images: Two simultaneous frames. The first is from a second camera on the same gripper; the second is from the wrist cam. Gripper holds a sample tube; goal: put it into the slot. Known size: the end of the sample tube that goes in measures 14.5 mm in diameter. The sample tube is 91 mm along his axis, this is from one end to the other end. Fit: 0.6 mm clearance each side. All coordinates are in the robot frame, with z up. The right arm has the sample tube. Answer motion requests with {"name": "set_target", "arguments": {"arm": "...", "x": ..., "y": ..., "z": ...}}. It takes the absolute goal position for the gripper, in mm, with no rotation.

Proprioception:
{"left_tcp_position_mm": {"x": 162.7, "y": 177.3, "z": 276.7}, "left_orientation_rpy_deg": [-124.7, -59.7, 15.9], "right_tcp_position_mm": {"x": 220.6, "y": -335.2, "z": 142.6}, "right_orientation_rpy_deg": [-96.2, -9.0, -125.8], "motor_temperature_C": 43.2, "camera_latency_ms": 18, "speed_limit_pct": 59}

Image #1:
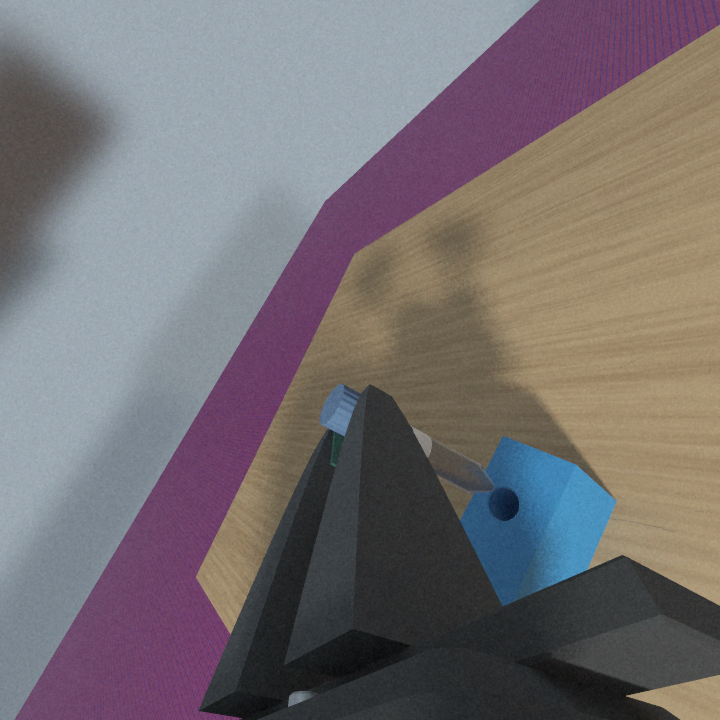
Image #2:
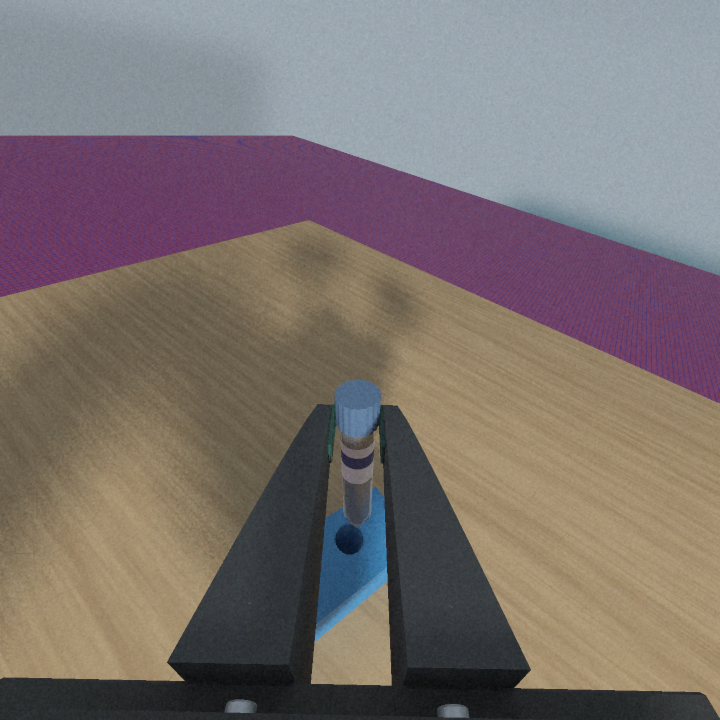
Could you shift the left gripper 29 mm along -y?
{"name": "set_target", "arguments": {"arm": "left", "x": 162.7, "y": 148.3, "z": 276.7}}
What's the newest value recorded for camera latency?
18 ms
